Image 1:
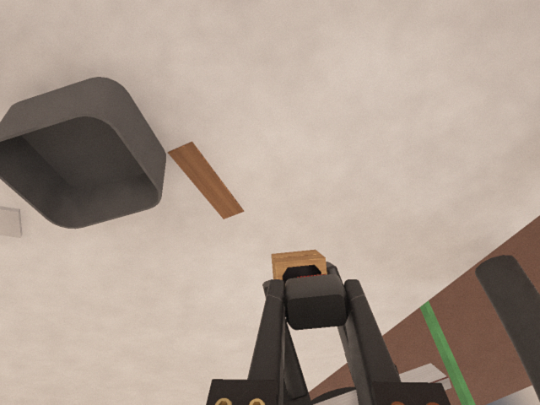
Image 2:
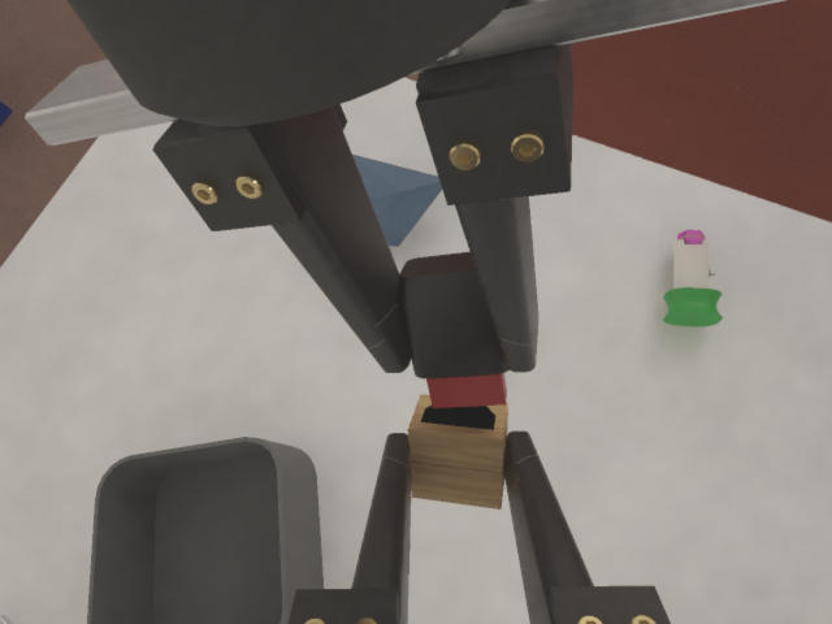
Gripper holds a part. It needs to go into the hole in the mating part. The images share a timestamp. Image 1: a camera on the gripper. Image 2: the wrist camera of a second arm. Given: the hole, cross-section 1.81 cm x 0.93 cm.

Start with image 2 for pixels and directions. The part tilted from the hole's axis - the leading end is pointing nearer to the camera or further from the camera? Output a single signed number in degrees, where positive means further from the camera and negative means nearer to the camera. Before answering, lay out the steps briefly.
If it were straight, the part would be seen about 54° from end-on
It's seen about 56° from end-on
Its rear end leans 56 - 54 = 2° further from the camera, so its leading end points nearer to the camera
Final answer: -2
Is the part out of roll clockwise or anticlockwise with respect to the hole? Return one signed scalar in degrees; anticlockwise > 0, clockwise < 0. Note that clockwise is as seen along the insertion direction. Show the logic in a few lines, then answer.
Across its leading end, its midline runs from (435, 398) to (507, 394)
Matched to the hole, that would run from (435, 397) to (506, 395)
So it's rolled about 2° anticlockwise
Final answer: 2
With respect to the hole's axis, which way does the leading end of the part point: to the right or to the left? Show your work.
Leading end at (470, 396)
30 mm back along its center line: (449, 282)
If it were straight, that would be at (470, 282)
The difference has a component of 21.0 px to the left
At about 4.64 px/mm, that's 21.0 / 4.64 = 4.5 mm
Its rear end leans asin(4.5 / 30) = 9° that way, so its leading end points to the right
Final answer: right
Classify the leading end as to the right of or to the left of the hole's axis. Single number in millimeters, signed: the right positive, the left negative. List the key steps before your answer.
Leading end at (470, 396), hole at (459, 414)
Gap along the axis ≈ 7.6 mm
Pushed straight in, it lands at (470, 421)
Its miss has a component of 11.2 px to the right
Scale that way ≈ 4.04 px/mm
Offset = 11.2 / 4.04 = 2.8 mm
Final answer: 2.8
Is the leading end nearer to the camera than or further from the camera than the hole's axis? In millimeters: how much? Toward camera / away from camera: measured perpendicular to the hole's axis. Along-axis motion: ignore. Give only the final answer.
nearer, 2.9 mm
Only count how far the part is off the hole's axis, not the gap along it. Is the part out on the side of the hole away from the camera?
No
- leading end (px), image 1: (312, 284)
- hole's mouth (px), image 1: (301, 276)
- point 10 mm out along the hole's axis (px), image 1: (305, 281)
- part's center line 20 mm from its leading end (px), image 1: (314, 299)
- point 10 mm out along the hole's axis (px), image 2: (459, 381)
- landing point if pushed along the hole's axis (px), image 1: (309, 280)
